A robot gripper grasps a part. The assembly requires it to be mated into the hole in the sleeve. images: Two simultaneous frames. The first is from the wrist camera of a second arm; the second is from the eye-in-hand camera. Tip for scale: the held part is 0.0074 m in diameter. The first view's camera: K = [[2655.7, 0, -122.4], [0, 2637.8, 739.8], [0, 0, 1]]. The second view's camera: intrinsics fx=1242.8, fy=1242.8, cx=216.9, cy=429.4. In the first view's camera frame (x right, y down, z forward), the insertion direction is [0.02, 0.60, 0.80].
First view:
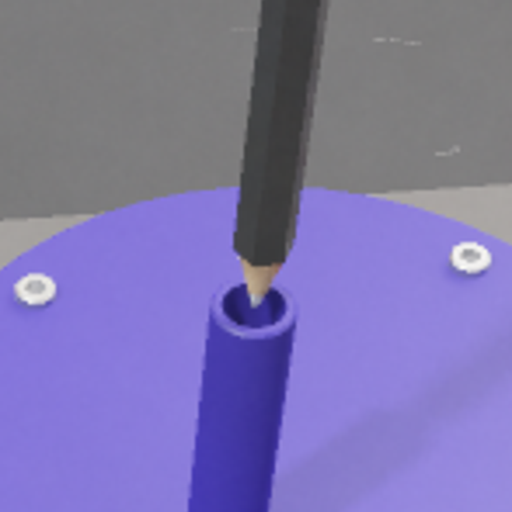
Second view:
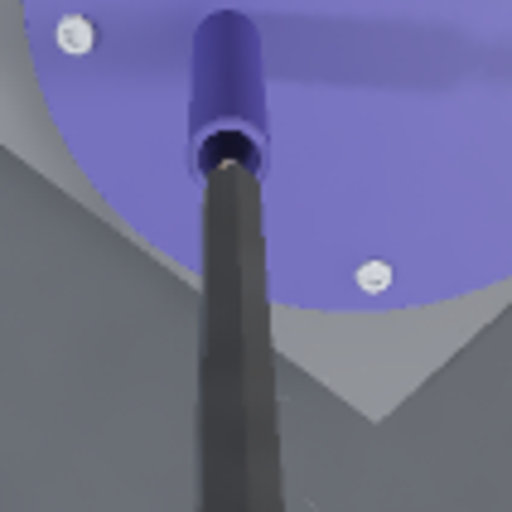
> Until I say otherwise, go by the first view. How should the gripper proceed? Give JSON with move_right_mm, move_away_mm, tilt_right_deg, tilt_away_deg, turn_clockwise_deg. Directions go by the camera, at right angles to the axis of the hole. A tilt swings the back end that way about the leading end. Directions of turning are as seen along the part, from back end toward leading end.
{"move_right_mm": -0.2, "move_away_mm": -0.1, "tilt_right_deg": 0, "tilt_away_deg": 0, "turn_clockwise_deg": 0}
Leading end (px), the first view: (255, 304)
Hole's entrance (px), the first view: (254, 305)
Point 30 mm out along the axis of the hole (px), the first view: (278, 111)
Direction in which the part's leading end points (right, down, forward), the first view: [0.02, 0.60, 0.80]
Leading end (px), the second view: (230, 160)
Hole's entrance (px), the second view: (228, 159)
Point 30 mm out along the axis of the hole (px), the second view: (231, 268)
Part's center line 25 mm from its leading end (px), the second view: (232, 249)
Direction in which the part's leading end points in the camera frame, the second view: [0.00, -0.56, 0.83]
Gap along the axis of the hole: 0.2 mm
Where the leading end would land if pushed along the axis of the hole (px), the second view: (230, 160)
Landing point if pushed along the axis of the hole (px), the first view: (255, 305)
